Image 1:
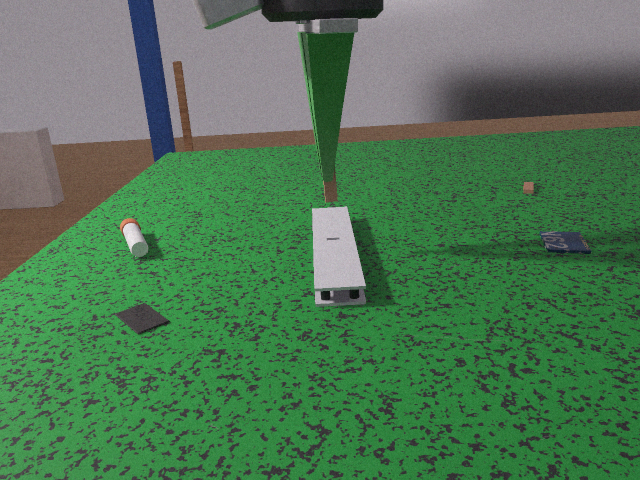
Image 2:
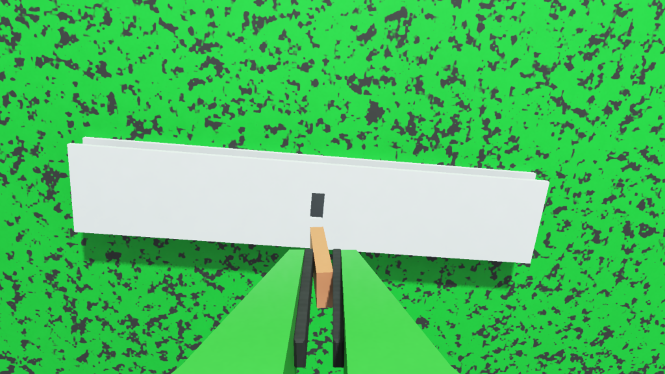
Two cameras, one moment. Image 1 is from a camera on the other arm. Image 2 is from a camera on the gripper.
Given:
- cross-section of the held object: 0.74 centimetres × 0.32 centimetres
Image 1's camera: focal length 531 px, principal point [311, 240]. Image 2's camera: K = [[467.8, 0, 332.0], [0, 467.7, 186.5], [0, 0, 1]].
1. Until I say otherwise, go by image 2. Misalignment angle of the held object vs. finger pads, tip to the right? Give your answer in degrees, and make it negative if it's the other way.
-5.5
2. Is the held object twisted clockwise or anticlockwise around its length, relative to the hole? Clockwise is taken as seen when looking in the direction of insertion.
anticlockwise
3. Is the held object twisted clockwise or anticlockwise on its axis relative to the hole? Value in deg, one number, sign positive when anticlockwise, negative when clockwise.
5.0
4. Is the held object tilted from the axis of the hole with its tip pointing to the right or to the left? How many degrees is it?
left, 4.0 degrees
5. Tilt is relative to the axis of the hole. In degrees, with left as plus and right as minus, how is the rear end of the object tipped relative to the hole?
-4.0°
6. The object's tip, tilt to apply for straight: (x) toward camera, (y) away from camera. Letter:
x
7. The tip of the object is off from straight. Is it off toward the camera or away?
away
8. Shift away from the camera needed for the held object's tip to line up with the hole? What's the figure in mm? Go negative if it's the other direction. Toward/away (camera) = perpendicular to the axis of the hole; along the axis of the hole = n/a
-0.1
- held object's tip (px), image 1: [331, 201]
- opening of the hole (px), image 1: [333, 238]
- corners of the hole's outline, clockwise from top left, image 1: [326, 238], [339, 237], [339, 239], [326, 240]
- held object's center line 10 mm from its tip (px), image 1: [330, 185]
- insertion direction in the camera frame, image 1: [0.06, 0.93, 0.35]
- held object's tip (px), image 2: [316, 241]
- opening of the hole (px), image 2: [317, 206]
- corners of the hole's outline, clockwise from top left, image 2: [311, 192], [324, 193], [322, 219], [309, 218]
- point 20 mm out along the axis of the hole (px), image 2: [316, 233]
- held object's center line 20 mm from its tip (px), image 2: [323, 280]
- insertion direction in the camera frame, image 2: [-0.03, -0.30, 0.95]
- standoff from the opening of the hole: 24.5 mm
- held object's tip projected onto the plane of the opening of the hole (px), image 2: [317, 206]
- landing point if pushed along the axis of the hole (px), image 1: [333, 238]
